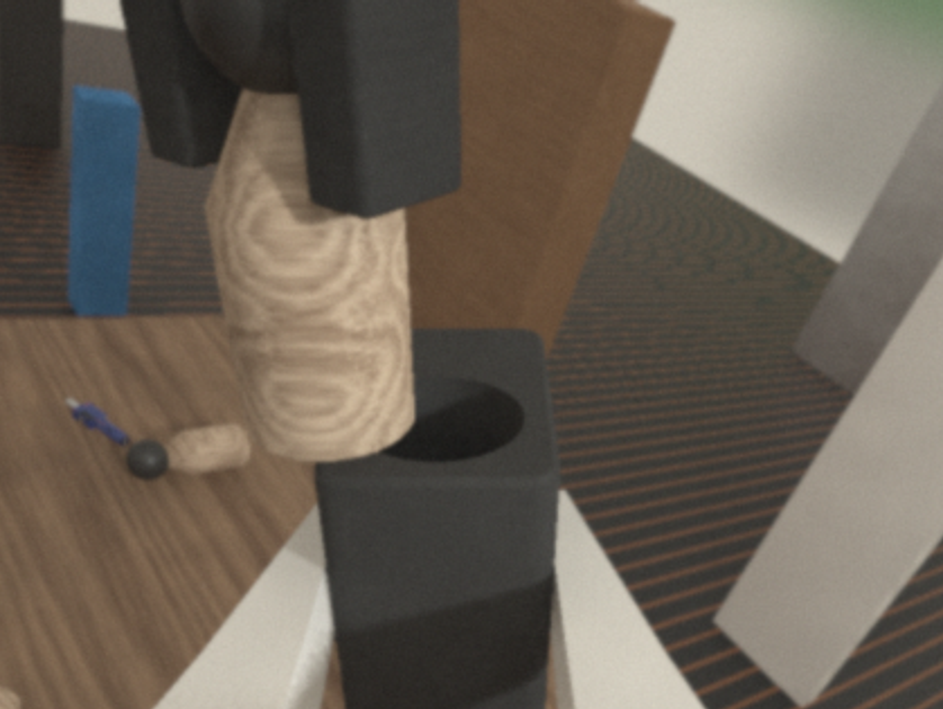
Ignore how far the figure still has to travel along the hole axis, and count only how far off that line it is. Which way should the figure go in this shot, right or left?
It should go right.
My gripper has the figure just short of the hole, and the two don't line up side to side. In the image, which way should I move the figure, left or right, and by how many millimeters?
Right, 15.7 mm
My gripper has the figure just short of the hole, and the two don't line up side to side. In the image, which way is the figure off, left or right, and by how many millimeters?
Left, 15.7 mm
